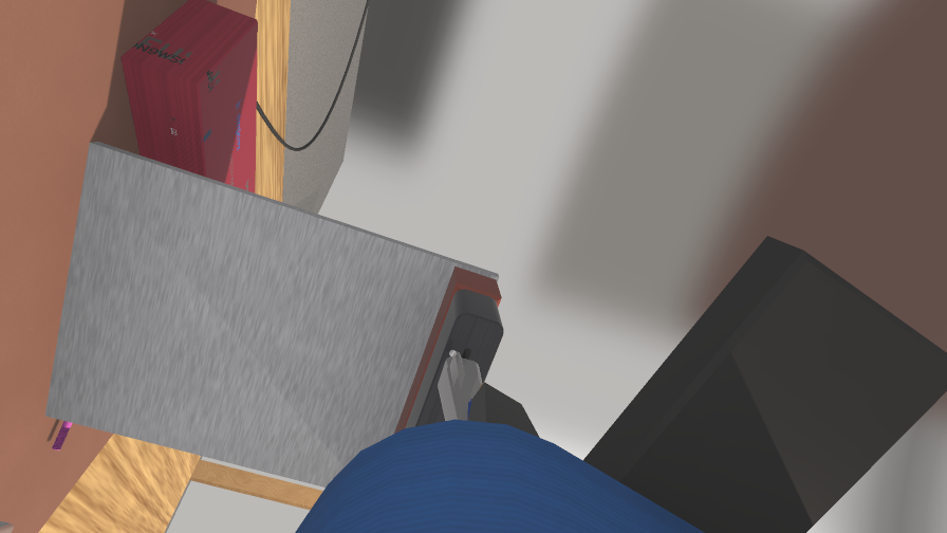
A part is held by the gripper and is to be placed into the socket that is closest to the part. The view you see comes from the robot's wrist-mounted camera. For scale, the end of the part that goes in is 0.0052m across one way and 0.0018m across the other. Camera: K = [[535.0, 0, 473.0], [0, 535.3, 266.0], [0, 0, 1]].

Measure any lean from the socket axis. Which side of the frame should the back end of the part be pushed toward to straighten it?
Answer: Left
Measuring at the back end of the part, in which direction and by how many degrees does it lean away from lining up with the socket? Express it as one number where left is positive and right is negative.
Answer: -3.4°
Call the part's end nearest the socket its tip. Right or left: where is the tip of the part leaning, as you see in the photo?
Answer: left
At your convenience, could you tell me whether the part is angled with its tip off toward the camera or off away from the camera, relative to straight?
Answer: Away
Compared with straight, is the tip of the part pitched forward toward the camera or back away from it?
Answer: The tip is pitched back away from the camera.
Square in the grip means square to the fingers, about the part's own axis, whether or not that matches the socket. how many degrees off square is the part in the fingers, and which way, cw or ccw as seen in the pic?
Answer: 14.5° ccw
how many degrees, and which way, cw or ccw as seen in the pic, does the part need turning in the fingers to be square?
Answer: 14.5° cw
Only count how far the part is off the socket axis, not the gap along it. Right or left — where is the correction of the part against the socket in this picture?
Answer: Right
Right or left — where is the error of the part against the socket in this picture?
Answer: Left
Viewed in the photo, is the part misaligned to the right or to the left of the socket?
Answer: Left
